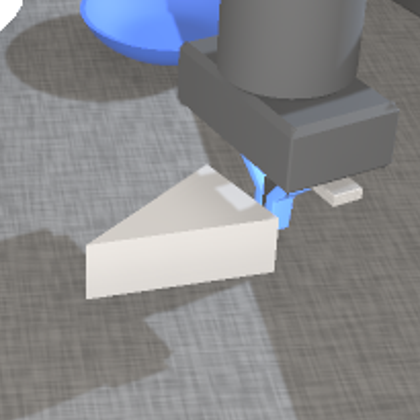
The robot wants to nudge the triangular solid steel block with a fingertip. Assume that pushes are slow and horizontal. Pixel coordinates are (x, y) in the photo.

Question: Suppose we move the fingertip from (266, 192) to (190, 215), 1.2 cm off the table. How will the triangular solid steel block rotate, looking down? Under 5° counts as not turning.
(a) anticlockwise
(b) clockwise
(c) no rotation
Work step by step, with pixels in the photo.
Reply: In the photo, it goes mostly left.
The center of mass is at (190, 235). Projected to the push's height, it's at (190, 240).
The push's line passes above the center of mass.
Pushing left, above the center of mass, turns it counterclockwise.
Answer: a
